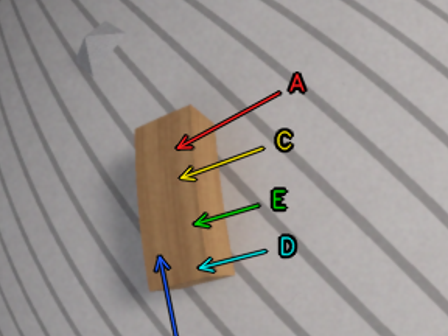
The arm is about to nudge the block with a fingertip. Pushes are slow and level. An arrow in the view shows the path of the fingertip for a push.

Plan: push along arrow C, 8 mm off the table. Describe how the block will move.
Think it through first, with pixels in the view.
The push goes from (262, 148) to (181, 178).
In the view, it goes mostly left.
The center of mass is at (180, 200). Projected to the push's height, it's at (187, 202).
The push's line passes above the center of mass.
Pushing left, above the center of mass, turns it counterclockwise.
Answer: It slides, and turns counterclockwise by about 25° (seen from above).
